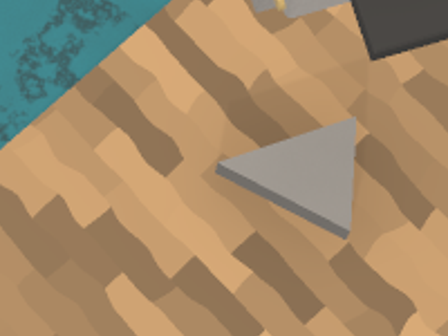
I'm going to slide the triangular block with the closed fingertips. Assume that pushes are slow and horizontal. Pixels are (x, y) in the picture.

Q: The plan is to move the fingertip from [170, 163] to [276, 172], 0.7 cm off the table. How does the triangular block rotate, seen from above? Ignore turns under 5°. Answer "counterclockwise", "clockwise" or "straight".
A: straight
